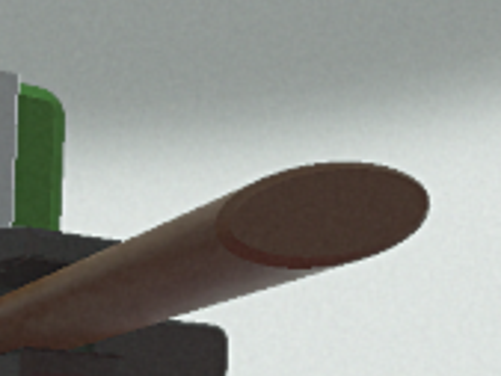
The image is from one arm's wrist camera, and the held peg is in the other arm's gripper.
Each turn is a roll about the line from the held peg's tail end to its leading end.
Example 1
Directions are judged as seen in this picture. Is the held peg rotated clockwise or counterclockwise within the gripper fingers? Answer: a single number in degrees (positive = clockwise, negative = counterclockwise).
-16
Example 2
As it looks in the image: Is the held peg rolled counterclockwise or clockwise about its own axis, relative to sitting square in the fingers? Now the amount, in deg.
16° counterclockwise
